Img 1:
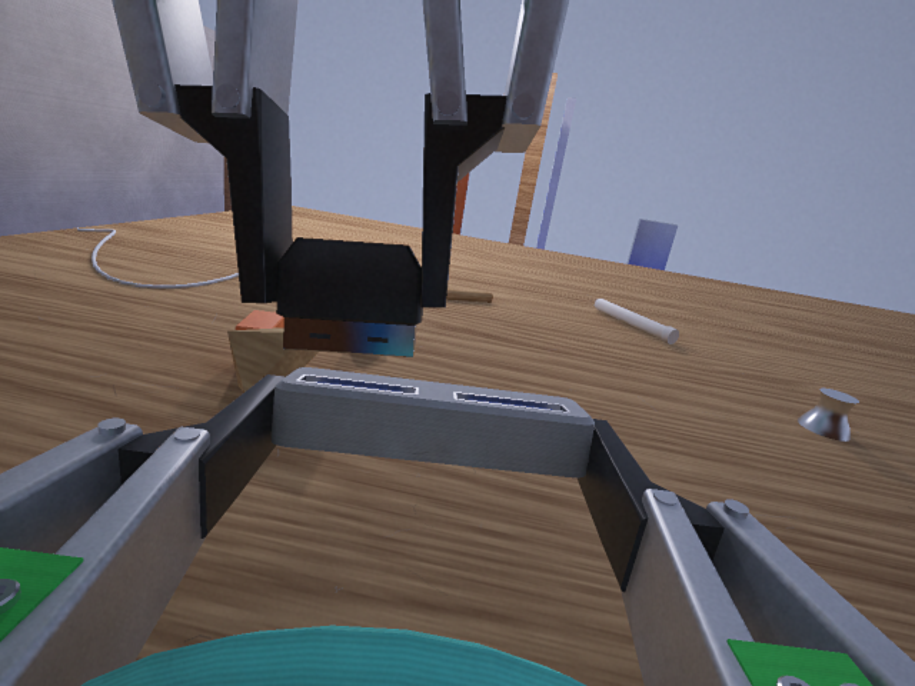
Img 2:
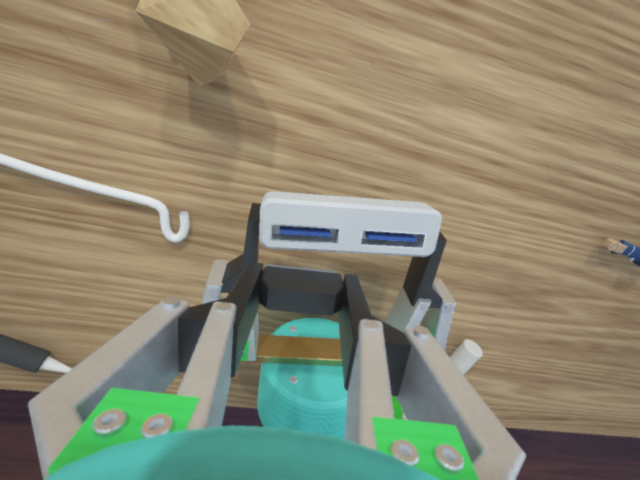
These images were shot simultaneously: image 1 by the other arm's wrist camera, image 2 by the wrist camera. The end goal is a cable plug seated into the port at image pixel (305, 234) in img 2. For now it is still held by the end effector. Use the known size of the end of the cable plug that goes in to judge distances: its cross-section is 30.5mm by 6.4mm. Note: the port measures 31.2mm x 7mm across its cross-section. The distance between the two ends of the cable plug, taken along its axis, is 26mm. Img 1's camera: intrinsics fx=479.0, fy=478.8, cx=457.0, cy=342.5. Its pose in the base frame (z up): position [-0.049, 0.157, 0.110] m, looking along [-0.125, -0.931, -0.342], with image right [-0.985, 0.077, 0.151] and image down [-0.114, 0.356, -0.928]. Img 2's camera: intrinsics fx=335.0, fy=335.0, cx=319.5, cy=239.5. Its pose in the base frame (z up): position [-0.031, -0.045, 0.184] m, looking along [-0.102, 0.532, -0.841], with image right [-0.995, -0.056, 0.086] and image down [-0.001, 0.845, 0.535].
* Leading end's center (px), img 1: [351, 351]
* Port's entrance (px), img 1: [359, 384]
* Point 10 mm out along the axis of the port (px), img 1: [363, 349]
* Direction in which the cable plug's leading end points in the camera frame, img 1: [-0.07, 0.99, 0.11]
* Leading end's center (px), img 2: [302, 274]
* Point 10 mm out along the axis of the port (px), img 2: [306, 241]
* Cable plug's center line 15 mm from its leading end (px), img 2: [301, 289]
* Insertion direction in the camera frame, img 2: [-0.10, -0.34, 0.93]
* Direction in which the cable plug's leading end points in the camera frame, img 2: [-0.04, -0.31, 0.95]
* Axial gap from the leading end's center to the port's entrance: 11.7 mm
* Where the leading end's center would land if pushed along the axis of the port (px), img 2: [301, 263]
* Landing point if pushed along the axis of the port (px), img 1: [346, 398]
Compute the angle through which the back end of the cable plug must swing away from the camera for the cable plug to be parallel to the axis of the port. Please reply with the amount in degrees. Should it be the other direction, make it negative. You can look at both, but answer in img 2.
2
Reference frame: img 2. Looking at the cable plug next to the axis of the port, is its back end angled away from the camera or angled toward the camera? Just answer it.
Toward
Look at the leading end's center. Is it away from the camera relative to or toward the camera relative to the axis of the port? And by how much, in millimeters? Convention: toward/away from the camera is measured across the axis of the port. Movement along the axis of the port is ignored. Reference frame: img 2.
14.7 mm away
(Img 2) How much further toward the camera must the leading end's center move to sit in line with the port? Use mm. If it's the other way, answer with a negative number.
14.7
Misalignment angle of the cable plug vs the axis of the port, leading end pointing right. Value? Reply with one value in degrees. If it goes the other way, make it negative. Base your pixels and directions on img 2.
3
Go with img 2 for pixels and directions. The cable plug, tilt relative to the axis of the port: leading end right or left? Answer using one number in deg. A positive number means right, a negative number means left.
3
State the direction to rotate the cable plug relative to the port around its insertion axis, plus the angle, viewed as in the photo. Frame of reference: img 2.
counterclockwise, 2°
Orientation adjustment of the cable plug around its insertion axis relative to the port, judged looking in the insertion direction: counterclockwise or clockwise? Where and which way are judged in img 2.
counterclockwise
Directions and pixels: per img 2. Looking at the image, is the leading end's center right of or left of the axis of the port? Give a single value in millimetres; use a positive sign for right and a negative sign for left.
-3.9
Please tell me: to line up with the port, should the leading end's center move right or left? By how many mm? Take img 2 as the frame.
3.9 mm right
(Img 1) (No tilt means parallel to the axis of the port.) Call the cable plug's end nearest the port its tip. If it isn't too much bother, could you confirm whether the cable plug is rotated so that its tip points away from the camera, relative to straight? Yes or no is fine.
No
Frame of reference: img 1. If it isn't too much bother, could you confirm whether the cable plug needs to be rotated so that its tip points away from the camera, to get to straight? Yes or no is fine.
Yes
